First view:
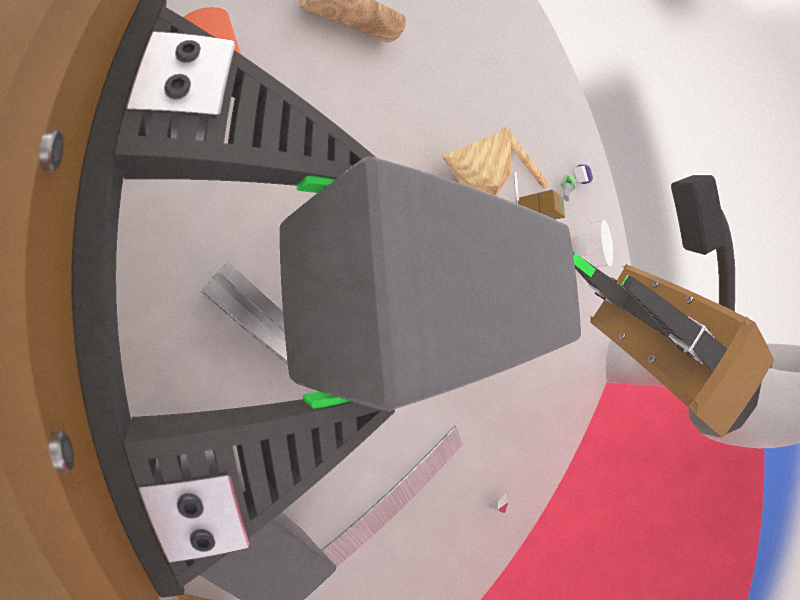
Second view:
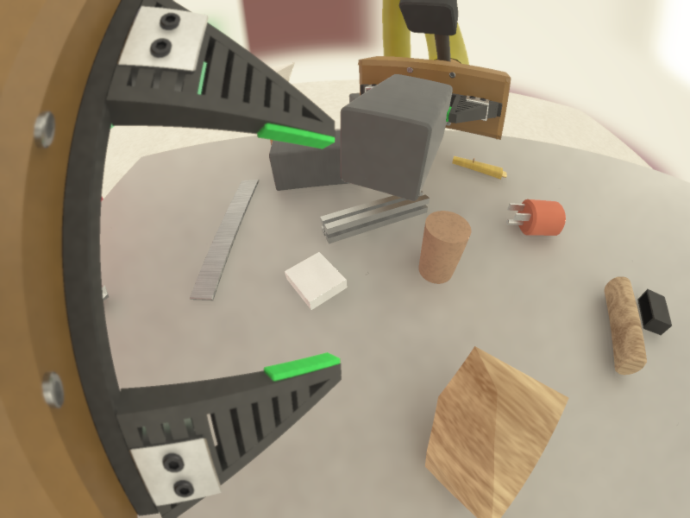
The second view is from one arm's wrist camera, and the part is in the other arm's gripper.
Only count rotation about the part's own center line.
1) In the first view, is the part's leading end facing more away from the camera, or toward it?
away

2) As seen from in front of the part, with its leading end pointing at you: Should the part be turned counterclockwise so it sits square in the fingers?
yes

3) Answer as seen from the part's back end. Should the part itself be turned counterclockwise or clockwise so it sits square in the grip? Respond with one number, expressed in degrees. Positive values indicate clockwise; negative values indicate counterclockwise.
6

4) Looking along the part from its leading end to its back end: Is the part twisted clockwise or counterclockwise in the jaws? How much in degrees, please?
clockwise, 6 degrees

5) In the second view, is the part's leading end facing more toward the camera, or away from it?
toward
